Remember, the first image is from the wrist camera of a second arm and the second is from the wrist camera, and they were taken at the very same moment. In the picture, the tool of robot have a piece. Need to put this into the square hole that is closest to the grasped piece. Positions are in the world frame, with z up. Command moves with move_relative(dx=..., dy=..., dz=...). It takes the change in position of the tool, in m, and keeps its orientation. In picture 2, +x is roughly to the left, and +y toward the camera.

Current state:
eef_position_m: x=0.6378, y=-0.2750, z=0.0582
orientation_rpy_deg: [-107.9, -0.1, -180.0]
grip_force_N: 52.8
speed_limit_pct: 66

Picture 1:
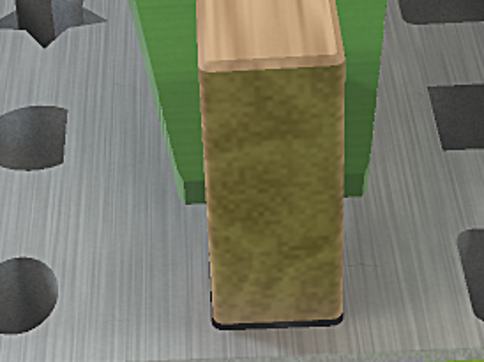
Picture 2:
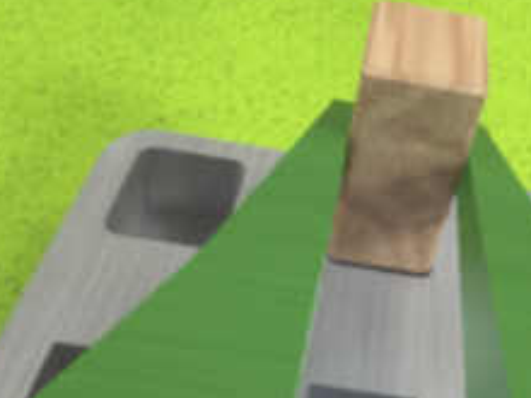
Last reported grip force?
52.8 N

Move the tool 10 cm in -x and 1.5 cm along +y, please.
move_relative(dx=-0.1000, dy=0.0150, dz=0.0000)

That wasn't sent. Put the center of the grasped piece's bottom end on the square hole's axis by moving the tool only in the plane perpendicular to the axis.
move_relative(dx=-0.0001, dy=0.0001, dz=0.0000)
